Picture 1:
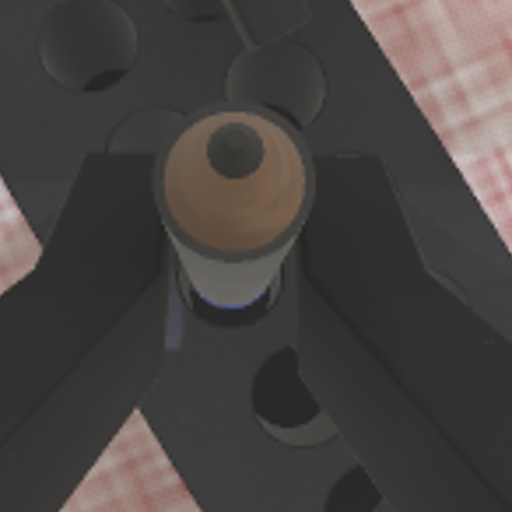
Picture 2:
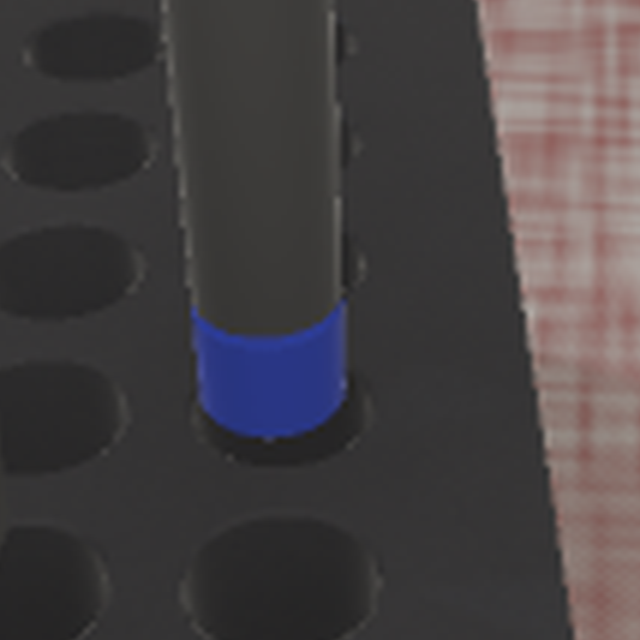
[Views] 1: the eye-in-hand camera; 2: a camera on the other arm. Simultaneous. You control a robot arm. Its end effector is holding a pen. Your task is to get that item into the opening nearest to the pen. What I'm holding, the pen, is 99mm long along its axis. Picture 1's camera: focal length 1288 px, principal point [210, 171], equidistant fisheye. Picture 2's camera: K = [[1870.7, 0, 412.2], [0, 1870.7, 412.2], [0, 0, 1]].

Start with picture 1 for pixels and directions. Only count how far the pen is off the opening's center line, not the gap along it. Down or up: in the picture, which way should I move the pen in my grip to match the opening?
down
